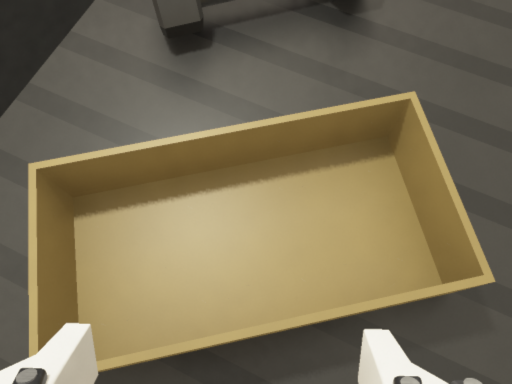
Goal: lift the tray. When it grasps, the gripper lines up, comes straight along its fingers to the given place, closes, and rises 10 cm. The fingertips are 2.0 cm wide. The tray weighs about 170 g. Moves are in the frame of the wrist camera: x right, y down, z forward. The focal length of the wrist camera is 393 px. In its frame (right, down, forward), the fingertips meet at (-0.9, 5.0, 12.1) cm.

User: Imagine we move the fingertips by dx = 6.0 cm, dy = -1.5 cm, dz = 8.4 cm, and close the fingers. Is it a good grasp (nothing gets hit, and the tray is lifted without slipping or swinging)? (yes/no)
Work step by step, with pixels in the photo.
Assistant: Open fingertips: (274, 257) and (432, 259)
Their height above the table: 3.3 cm
Way in: a finger hits the tray at (449, 291).
Answer: no

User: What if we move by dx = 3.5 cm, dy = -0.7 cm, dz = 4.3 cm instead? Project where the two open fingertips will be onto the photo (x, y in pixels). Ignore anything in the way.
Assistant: (220, 293) and (417, 296)
